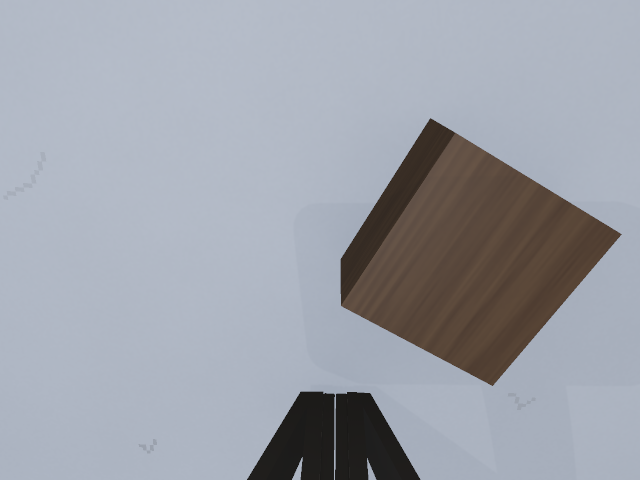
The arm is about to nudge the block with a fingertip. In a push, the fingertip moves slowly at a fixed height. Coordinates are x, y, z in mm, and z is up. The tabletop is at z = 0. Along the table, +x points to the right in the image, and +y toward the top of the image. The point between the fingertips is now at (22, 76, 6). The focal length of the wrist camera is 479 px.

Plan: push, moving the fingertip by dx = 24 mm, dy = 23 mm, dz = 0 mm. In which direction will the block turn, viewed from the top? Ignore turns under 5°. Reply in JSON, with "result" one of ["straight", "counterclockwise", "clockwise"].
{"result": "counterclockwise"}
